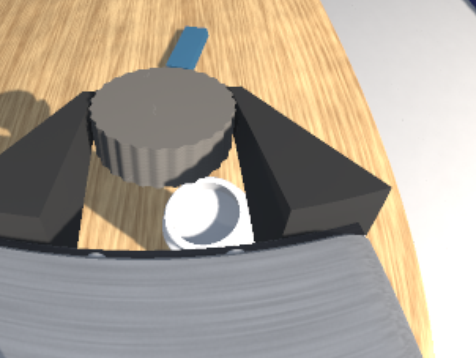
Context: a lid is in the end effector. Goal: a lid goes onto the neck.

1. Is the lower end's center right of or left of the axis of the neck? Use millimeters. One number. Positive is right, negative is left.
-5
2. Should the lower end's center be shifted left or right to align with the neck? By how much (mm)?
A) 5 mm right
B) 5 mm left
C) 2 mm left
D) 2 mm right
A
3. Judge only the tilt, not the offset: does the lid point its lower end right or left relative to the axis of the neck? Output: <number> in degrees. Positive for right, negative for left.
-16
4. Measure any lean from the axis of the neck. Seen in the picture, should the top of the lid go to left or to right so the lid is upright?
left
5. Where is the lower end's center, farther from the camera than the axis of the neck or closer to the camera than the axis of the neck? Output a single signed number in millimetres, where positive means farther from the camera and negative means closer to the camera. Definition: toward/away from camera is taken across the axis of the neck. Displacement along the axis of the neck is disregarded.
6
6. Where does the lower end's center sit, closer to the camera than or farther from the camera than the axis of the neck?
farther
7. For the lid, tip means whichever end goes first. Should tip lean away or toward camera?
away
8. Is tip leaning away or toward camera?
toward
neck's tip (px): (205, 212)
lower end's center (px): (163, 138)
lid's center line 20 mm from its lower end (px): (162, 101)
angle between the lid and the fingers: 90 degrees
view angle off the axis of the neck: 20 degrees
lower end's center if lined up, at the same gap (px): (178, 145)
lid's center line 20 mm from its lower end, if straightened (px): (152, 113)
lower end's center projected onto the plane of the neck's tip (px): (194, 207)
